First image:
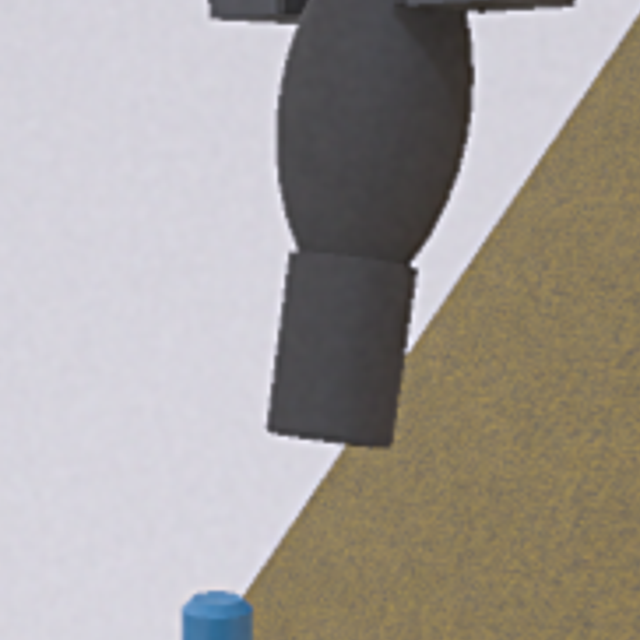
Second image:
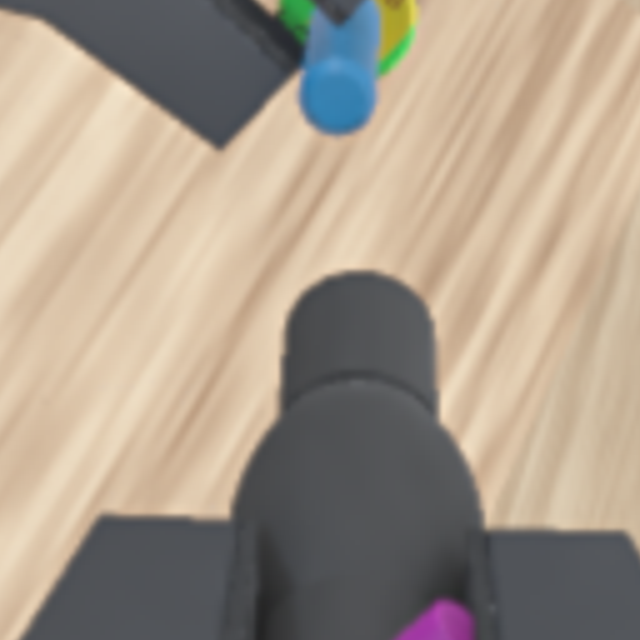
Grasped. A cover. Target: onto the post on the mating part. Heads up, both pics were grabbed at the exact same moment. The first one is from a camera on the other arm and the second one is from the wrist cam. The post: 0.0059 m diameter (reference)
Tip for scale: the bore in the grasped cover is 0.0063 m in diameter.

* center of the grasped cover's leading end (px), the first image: (328, 440)
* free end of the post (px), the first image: (216, 597)
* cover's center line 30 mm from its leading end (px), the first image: (379, 72)
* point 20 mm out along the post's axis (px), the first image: (218, 346)
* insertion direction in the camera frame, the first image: [-0.01, 0.95, 0.32]
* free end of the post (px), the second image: (337, 100)
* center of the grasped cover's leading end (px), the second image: (359, 336)
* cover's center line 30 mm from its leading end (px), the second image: (356, 568)
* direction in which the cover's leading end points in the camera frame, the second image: [0.01, -0.51, 0.86]
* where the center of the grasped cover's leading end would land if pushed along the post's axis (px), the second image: (361, 293)
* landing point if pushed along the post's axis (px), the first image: (325, 563)
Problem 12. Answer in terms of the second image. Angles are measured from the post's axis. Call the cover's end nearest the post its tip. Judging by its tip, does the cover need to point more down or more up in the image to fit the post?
down
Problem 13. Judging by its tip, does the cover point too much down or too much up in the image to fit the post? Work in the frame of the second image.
up
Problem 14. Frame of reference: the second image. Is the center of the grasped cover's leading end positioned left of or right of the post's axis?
right
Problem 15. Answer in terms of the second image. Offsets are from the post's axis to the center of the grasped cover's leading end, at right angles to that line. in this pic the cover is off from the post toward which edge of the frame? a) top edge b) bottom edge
b
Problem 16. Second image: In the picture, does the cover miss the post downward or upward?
It misses downward in the picture.
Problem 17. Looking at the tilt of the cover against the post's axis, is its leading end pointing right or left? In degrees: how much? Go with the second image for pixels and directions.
0 degrees
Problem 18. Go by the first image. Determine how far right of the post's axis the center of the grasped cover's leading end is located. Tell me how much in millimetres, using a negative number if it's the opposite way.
+9.1
